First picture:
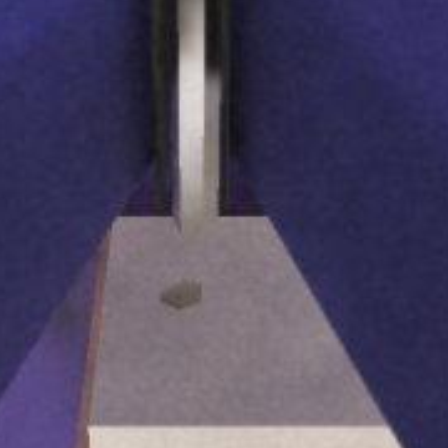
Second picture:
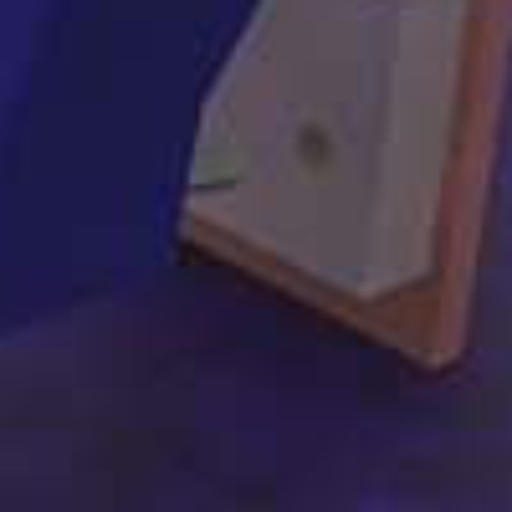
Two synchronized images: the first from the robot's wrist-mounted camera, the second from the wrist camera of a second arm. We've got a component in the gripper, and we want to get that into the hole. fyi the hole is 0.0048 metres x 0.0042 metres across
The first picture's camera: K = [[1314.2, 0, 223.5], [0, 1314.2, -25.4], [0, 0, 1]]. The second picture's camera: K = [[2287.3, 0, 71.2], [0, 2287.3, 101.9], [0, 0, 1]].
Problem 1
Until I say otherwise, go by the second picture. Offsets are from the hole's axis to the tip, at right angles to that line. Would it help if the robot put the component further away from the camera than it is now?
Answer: No
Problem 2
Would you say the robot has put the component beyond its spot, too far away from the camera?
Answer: Yes
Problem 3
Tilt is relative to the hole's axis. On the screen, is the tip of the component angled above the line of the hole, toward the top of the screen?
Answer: No
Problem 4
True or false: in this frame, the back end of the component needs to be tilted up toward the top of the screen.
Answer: False
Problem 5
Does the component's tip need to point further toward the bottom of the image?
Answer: No
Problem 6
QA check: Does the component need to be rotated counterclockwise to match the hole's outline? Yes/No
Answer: No
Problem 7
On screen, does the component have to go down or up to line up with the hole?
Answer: Down
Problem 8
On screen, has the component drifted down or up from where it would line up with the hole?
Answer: Up
